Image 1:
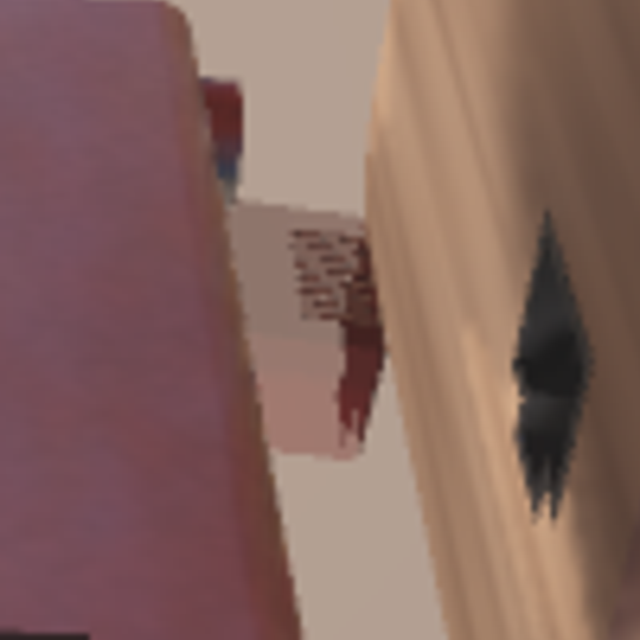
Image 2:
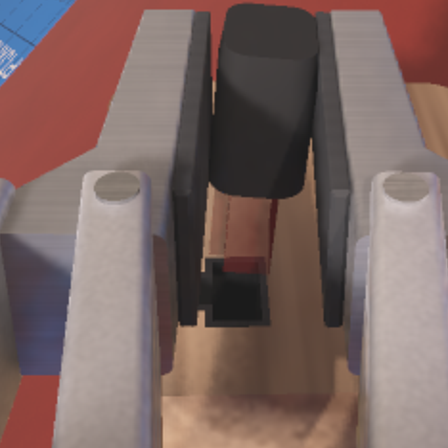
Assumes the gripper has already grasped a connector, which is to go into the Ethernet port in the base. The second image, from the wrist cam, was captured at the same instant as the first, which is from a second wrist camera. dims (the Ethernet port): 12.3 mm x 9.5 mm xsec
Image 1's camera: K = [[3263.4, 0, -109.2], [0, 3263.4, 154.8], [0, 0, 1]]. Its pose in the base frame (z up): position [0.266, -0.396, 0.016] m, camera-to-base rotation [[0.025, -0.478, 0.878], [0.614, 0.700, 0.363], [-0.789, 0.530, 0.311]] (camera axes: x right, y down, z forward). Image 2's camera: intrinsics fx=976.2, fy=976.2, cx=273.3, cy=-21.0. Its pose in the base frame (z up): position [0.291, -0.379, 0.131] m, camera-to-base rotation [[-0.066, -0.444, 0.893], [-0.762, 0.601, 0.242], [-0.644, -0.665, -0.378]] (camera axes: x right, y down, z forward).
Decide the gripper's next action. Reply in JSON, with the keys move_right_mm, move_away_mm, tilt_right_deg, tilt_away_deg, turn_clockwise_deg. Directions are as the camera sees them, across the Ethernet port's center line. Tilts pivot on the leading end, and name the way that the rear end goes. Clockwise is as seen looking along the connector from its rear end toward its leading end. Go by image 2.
{"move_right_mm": -1.2, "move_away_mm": 1.0, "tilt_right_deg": -3, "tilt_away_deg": 0, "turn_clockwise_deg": -3}
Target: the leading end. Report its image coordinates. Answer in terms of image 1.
(362, 337)
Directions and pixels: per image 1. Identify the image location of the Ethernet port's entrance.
(551, 362)
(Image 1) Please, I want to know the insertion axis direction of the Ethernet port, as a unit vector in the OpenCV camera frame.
[1.00, 0.09, 0.02]
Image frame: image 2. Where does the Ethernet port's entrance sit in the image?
(236, 290)
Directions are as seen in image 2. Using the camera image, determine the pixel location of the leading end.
(246, 246)
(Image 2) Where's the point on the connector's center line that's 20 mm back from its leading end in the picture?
(259, 135)
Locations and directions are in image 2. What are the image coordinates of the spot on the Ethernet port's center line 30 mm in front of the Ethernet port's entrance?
(243, 128)
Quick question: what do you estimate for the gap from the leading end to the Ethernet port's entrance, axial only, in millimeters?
9.7 mm
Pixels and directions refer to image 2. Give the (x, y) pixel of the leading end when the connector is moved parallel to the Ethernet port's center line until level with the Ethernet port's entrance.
(244, 295)
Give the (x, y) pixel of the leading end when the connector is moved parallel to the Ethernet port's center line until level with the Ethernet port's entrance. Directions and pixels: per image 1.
(559, 355)
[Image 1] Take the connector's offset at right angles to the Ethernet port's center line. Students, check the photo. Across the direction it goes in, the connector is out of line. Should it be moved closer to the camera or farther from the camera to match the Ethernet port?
Farther
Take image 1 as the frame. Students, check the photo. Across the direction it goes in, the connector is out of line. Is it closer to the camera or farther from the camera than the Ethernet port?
Closer
